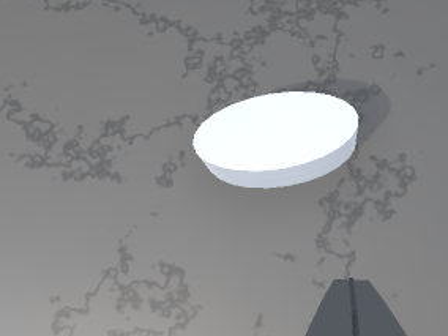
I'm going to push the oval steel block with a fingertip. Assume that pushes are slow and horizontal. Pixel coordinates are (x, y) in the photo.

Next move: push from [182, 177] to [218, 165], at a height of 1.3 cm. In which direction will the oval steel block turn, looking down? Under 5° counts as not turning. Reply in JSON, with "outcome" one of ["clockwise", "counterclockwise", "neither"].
{"outcome": "neither"}
